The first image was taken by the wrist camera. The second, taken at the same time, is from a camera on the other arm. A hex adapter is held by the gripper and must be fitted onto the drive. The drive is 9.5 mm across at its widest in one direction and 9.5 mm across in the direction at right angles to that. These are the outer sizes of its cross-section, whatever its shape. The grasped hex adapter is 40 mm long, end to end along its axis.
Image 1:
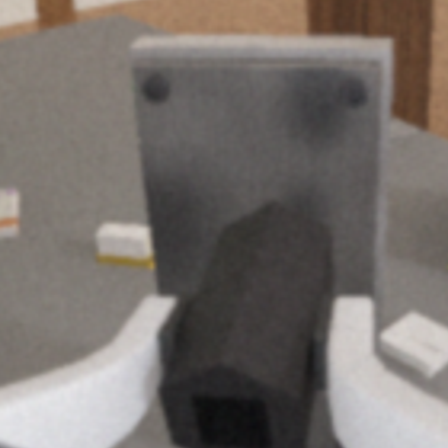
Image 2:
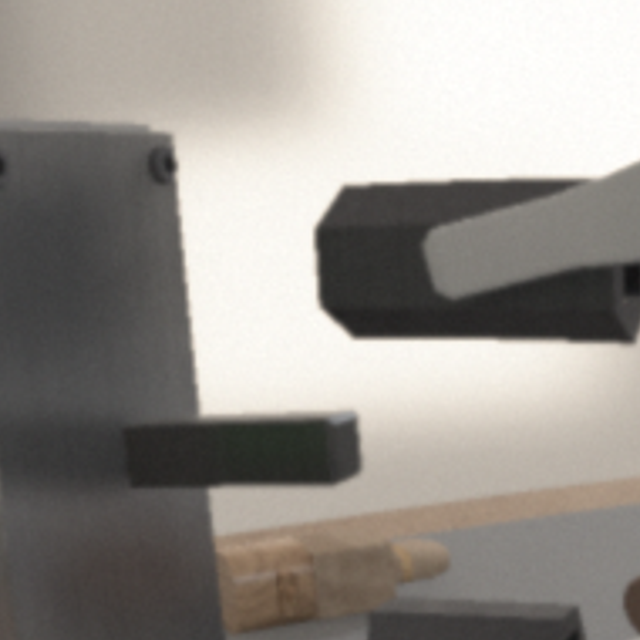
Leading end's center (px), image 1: (279, 253)
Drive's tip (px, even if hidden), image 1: (270, 363)
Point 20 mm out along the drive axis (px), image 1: (254, 436)
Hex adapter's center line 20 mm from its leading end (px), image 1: (259, 326)
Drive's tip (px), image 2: (349, 447)
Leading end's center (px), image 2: (345, 262)
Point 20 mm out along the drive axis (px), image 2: (485, 445)
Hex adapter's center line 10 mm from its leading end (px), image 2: (412, 260)
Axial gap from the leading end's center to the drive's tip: 0.6 mm
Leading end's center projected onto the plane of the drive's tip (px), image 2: (341, 262)
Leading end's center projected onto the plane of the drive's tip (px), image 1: (280, 251)
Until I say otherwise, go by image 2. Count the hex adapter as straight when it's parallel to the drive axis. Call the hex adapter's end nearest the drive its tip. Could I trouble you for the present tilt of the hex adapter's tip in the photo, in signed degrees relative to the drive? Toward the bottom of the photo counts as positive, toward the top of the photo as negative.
-3°
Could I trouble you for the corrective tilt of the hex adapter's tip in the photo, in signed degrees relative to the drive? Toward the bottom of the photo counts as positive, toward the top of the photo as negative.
+3°
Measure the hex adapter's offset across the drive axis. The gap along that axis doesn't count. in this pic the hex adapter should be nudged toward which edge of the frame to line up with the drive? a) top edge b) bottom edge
b
